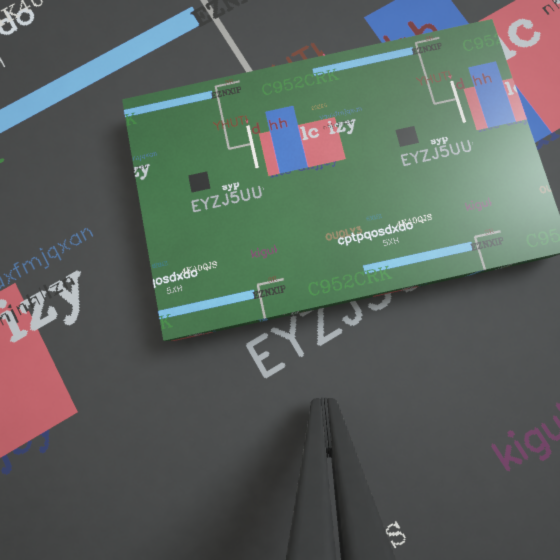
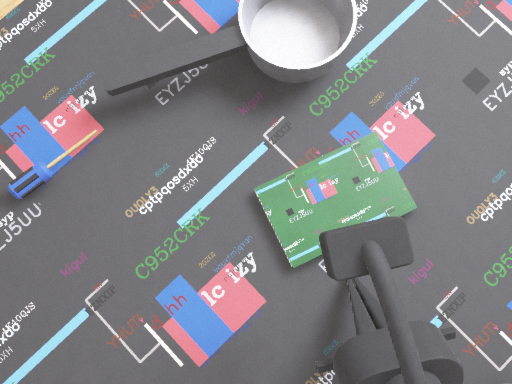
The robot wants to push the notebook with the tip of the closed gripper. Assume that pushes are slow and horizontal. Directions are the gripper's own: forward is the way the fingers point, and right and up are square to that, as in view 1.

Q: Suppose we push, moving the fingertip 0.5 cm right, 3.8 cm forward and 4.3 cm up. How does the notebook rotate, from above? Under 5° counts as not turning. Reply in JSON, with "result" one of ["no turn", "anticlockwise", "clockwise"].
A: {"result": "no turn"}

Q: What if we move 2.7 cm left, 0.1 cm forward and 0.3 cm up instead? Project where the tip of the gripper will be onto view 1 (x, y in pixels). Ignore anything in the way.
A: [240, 393]

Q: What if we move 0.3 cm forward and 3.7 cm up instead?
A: [326, 305]
